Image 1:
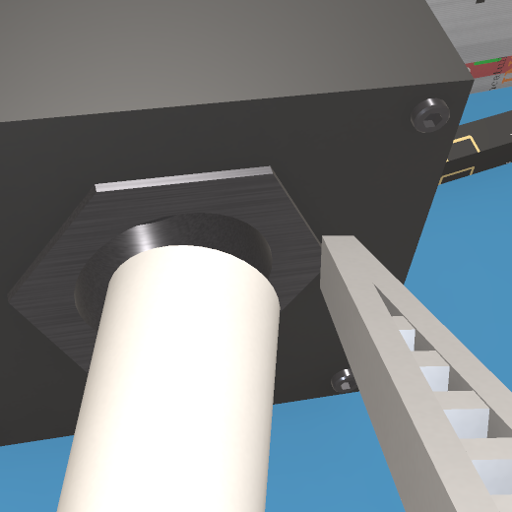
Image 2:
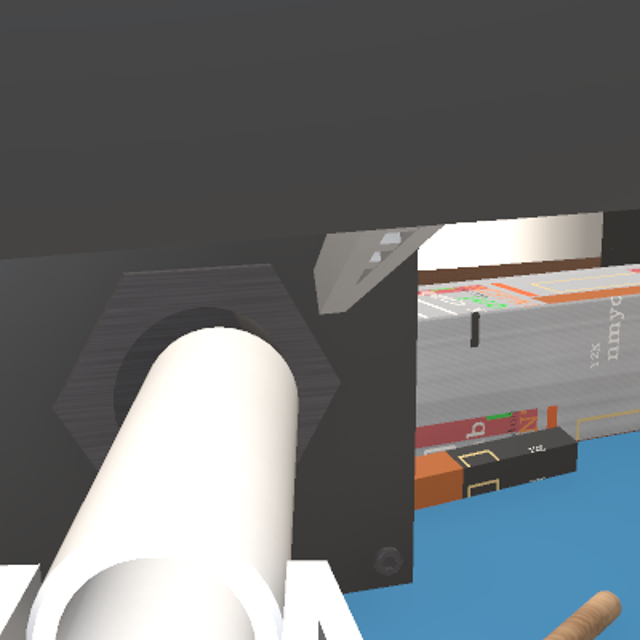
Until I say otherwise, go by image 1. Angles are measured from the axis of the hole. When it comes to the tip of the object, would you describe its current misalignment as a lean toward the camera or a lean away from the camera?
Away
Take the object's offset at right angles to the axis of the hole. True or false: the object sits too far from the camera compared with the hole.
True
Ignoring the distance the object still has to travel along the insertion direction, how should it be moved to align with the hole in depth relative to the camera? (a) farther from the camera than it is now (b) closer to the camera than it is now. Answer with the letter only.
b
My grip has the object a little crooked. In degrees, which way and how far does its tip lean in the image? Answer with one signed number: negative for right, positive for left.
-19°
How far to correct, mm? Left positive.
1.7 mm
